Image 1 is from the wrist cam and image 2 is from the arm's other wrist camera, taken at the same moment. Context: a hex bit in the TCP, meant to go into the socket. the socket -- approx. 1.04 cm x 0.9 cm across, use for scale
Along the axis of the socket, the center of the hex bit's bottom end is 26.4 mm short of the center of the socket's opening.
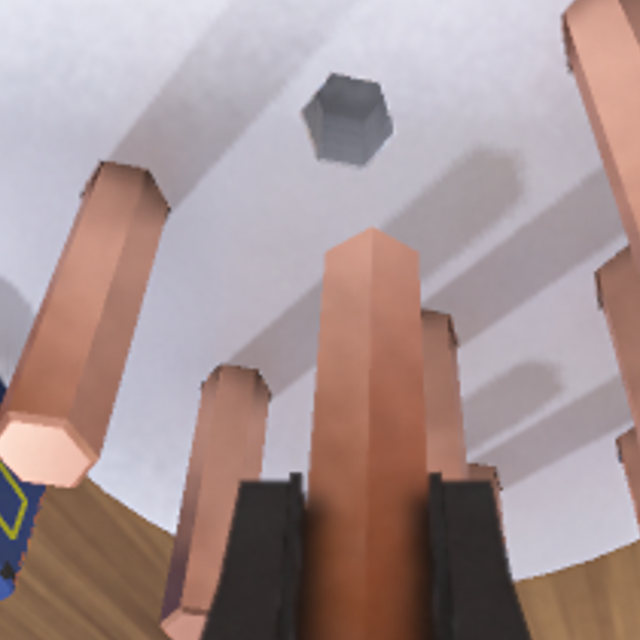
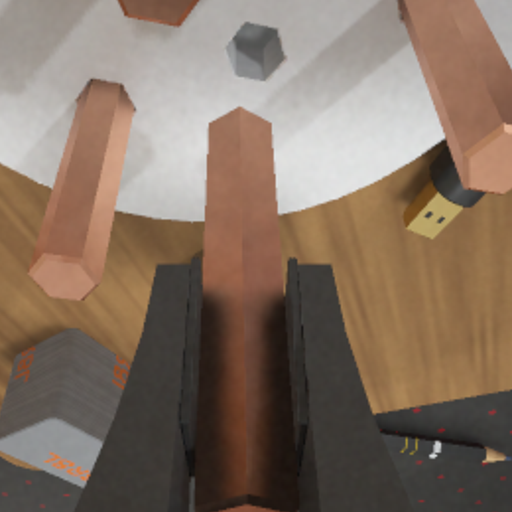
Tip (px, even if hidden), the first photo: [371, 272]
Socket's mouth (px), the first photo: [348, 123]
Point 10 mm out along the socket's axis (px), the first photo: [346, 167]
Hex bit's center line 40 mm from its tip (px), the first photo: [365, 619]
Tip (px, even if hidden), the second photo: [239, 136]
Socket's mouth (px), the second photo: [255, 54]
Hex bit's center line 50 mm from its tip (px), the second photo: [245, 467]
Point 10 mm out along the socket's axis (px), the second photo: [256, 85]
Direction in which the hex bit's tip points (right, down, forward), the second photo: [-0.01, -0.81, 0.59]
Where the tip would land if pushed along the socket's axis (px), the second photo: [239, 43]
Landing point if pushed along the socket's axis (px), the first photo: [372, 139]

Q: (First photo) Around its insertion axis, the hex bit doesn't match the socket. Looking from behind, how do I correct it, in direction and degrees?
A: Counter-clockwise by 19°

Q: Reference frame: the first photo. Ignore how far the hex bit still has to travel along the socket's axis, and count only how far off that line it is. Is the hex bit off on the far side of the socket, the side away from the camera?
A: Yes

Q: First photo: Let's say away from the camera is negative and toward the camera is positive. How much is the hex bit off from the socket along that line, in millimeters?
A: -1.6 mm

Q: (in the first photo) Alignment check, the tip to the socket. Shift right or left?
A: Left

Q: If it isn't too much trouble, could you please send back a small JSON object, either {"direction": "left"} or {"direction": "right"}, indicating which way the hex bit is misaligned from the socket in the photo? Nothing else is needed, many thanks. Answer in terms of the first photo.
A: {"direction": "right"}

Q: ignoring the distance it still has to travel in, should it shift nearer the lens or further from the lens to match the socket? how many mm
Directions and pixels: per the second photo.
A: further from the lens, 1.8 mm

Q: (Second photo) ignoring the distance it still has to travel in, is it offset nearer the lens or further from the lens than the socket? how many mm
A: nearer the lens, 1.8 mm

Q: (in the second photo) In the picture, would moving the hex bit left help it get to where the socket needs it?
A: No

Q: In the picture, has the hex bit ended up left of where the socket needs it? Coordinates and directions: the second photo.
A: Yes
